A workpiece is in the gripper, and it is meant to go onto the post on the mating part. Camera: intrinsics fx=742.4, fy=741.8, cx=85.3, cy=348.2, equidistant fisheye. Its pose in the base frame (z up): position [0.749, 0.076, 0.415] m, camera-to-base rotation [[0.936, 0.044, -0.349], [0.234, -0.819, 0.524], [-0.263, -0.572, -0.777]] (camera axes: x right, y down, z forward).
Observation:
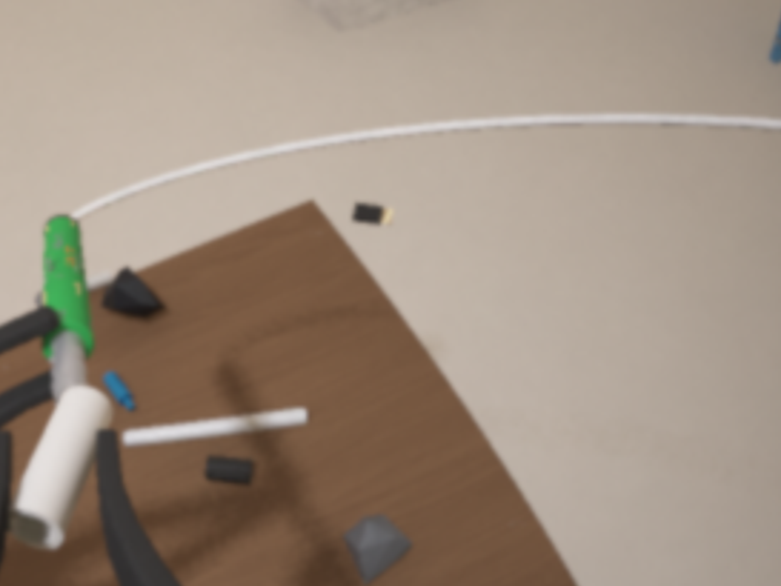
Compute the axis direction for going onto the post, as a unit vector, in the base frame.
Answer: [-0.37, 0.83, -0.42]

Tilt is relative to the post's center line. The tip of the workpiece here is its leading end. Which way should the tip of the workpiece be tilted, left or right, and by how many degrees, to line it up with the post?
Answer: Left, 20 degrees

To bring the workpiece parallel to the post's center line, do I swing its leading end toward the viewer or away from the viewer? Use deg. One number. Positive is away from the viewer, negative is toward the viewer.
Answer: 12

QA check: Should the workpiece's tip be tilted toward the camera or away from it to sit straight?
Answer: The tip should be tilted 12° away from the camera.

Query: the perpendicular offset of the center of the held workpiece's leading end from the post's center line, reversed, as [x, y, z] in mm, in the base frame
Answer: [-3.5, -1.5, 0.2]

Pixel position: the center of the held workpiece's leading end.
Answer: [87, 406]

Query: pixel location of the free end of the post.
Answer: [70, 401]

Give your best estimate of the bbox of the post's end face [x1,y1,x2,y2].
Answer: [56, 388, 85, 413]

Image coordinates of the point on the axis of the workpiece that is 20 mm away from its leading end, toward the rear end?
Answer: [59, 469]

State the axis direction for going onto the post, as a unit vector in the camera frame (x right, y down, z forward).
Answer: [-0.04, -0.46, 0.89]

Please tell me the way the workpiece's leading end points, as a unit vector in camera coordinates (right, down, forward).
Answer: [0.29, -0.61, 0.73]

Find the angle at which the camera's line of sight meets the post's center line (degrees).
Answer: 31°

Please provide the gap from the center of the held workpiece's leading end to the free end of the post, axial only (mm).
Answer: 3.9 mm

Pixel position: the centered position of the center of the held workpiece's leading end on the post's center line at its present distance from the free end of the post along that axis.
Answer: [71, 409]

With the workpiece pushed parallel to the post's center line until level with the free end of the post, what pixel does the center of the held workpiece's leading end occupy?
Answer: [86, 397]
